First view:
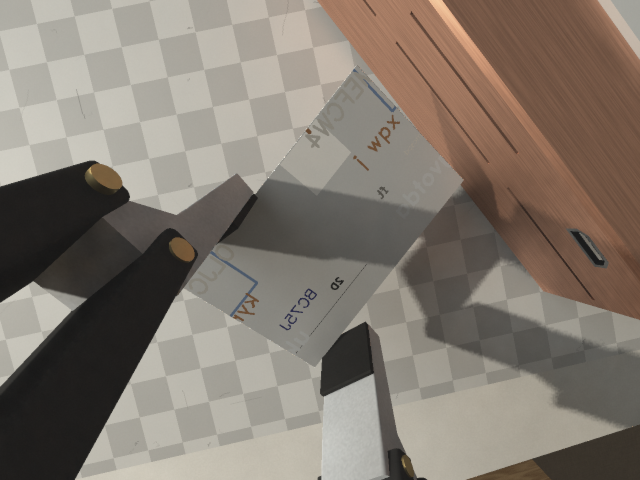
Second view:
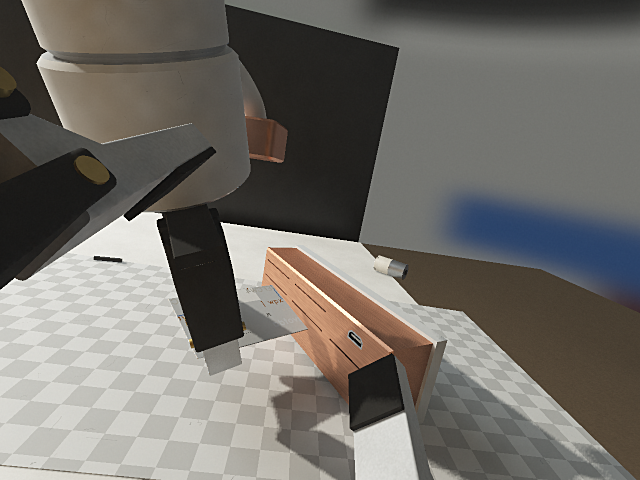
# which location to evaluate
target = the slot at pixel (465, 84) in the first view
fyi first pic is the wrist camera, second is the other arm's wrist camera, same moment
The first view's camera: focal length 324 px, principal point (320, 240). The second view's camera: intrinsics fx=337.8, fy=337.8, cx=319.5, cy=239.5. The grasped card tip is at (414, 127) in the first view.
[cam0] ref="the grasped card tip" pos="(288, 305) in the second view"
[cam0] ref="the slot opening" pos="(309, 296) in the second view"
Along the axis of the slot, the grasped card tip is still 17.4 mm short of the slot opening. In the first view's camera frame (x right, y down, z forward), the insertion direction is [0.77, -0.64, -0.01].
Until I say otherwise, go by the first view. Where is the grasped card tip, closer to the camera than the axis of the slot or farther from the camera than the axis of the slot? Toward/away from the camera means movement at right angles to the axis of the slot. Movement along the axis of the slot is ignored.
farther
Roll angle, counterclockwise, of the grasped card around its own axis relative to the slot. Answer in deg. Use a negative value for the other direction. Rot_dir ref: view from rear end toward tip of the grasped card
-16
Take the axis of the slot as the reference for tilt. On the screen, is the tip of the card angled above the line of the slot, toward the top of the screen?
Yes
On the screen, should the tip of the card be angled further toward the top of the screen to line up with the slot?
No
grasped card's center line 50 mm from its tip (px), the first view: (320, 245)
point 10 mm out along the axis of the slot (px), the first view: (439, 105)
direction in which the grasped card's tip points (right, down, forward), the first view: [0.62, -0.78, -0.01]
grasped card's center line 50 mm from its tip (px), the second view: (233, 316)
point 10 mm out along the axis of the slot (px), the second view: (298, 297)
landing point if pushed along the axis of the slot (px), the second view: (307, 304)
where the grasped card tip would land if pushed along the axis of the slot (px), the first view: (455, 93)
